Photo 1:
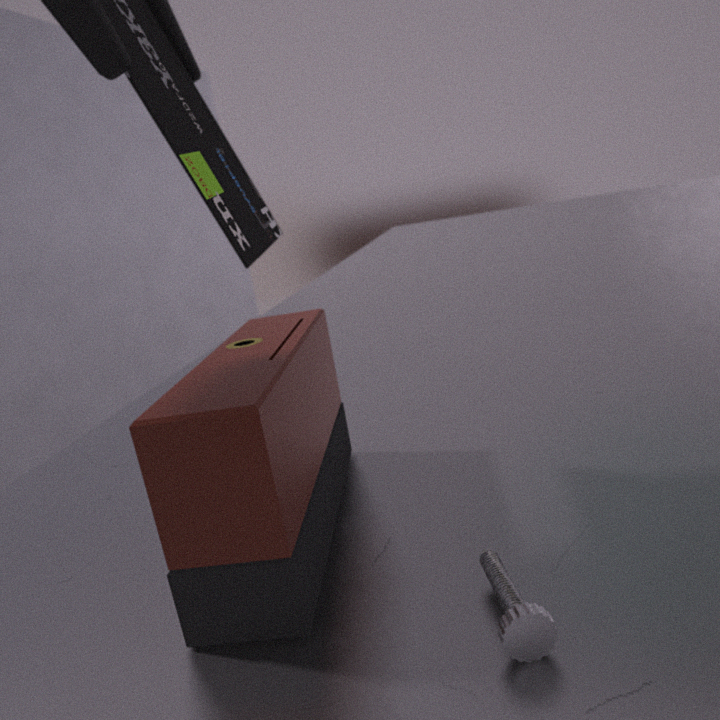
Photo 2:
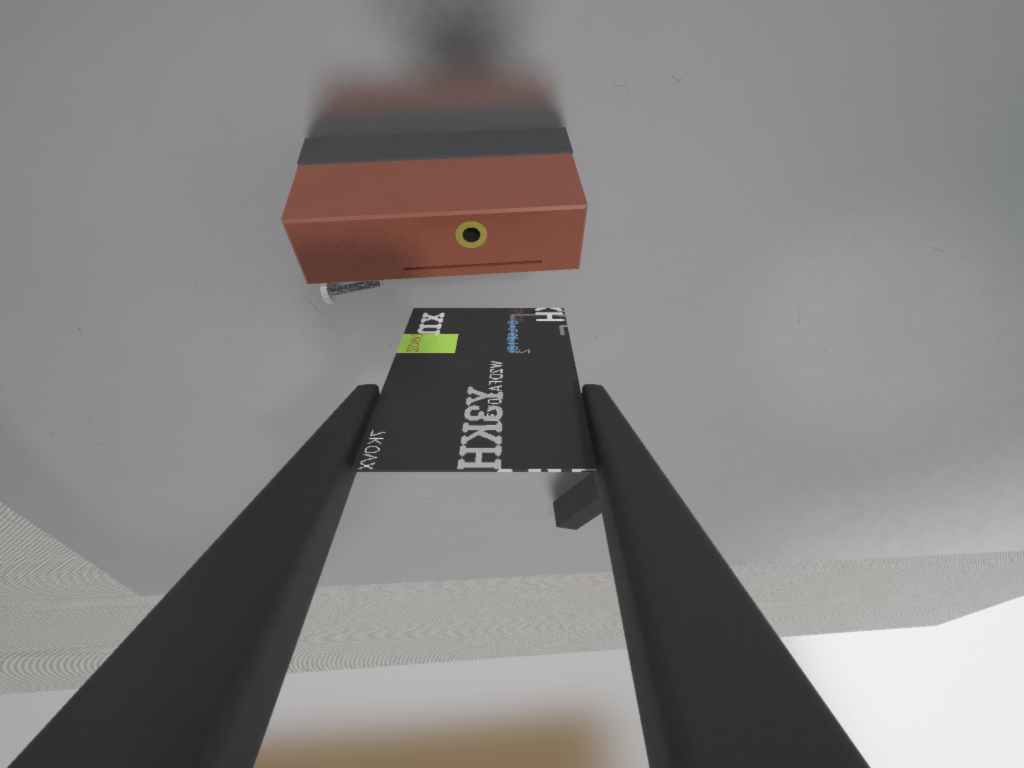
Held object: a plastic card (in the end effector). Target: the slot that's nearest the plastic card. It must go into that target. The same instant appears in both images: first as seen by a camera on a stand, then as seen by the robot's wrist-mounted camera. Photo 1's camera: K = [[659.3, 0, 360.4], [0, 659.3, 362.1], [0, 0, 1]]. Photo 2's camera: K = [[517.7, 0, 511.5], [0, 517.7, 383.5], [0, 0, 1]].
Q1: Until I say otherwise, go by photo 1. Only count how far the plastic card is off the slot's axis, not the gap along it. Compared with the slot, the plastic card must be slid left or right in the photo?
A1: Right
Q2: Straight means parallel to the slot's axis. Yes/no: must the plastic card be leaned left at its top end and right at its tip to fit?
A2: no
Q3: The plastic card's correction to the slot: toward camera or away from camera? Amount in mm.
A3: Toward camera, 5 mm.
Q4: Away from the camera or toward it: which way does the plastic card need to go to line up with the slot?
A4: toward
